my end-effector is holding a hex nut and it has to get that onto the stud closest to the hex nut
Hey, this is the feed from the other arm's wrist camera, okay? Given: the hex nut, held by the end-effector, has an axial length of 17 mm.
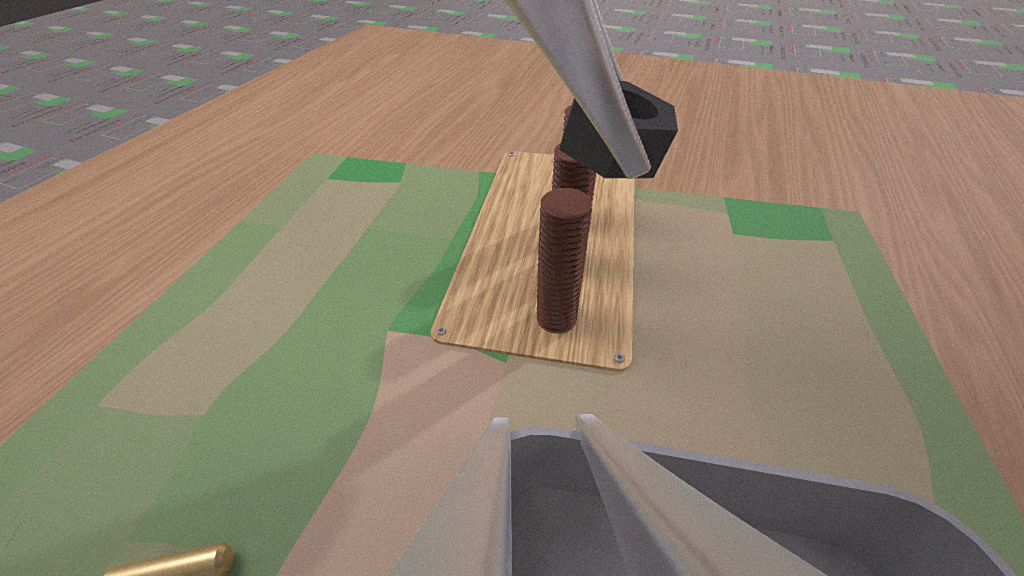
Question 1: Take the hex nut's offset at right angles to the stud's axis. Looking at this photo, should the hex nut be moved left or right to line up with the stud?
It should be moved left.
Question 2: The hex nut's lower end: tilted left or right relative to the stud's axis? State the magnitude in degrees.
left, 13 degrees
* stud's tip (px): [566, 201]
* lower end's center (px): [607, 151]
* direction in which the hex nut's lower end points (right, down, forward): [-0.21, 0.67, 0.71]
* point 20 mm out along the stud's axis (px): [570, 152]
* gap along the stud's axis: 20.9 mm
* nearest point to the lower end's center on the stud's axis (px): [570, 150]
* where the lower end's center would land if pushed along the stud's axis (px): [599, 202]
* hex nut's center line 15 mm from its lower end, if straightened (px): [613, 107]
